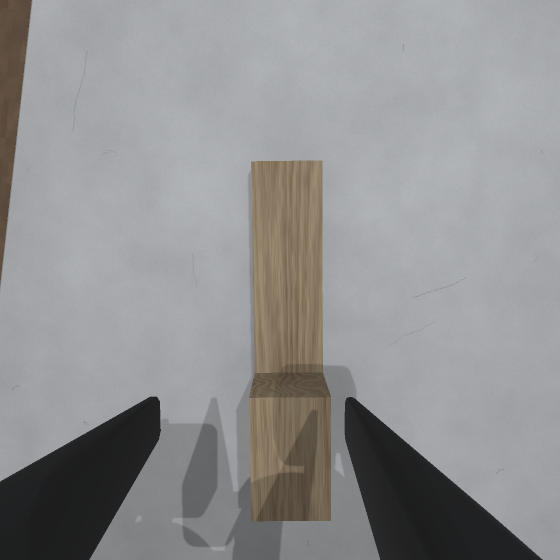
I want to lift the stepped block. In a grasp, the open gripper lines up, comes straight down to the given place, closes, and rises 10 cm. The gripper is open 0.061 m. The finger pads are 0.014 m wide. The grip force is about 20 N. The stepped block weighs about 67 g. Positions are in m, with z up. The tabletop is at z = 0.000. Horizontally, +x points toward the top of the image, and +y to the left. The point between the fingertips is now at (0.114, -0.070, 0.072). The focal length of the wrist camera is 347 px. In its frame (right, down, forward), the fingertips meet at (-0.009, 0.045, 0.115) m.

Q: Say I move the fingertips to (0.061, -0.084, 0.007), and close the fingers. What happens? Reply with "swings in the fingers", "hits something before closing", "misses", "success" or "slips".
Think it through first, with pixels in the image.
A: Open fingertips: (233, 457) and (348, 457)
Their height above the table: 0.007 m
Way in: clear.
The fingers overlap it by 0.033 m from their tips.
Width at the pads: 0.034 m
Once gripped, the pads press on it head-on.
Weight: about 67 g
Center of mass: (289, 382), 0.044 m horizontally from the middle of where it's gripped
The pads can hold that.
Answer: success
